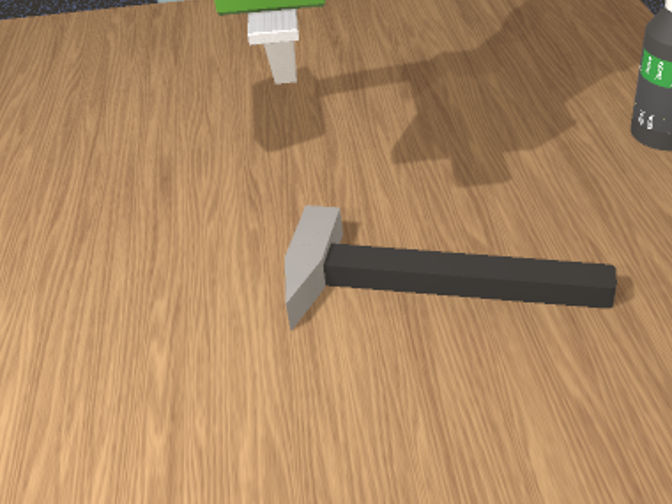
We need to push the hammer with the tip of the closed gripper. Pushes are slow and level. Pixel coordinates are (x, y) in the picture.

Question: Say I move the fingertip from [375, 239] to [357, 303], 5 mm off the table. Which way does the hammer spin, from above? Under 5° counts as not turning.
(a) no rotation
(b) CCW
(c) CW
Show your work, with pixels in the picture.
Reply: In the picture, it goes mostly down.
The center of mass is at [328, 258]. Projected to the push's height, it's at [329, 265].
The push's line passes right of the center of mass.
Pushing down, right of the center of mass, turns it clockwise.
Answer: c
